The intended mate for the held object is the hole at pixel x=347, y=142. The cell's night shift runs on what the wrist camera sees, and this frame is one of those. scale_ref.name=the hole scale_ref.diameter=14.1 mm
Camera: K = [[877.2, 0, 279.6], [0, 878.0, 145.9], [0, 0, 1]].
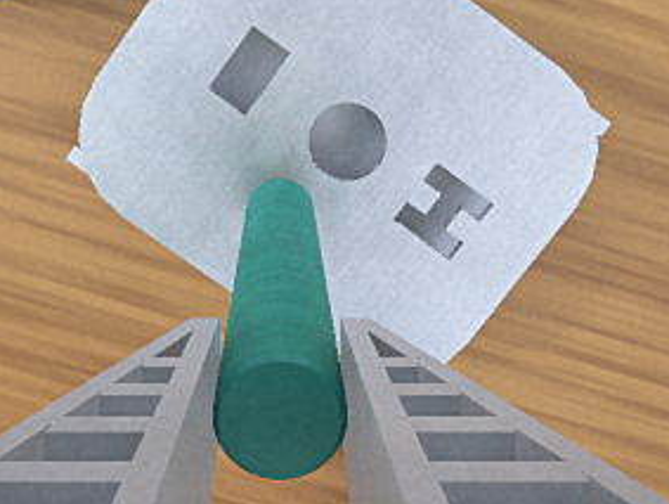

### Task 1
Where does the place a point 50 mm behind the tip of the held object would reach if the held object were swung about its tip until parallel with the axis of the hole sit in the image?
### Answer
(280, 304)
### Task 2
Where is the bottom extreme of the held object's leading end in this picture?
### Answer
(280, 240)
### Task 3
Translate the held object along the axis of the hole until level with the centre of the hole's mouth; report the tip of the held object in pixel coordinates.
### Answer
(280, 209)
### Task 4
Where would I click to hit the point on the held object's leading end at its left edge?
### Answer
(249, 211)
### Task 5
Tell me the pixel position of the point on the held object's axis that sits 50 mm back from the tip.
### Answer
(280, 304)
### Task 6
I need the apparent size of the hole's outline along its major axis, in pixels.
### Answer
79 px
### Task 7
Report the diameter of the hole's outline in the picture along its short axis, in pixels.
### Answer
78 px
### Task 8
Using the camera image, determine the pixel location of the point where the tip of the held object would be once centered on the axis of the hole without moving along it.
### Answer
(347, 143)
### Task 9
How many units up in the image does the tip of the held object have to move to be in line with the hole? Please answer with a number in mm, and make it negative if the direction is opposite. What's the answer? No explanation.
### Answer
12.3
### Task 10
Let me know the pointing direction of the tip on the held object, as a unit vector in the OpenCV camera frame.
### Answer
[0.00, -0.16, 0.99]
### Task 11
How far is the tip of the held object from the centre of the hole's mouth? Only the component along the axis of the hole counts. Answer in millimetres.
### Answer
Unclear from nearly end-on: probably 0 to 15 mm. A side view would settle it.
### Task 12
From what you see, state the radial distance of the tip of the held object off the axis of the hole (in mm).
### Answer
17.1 mm
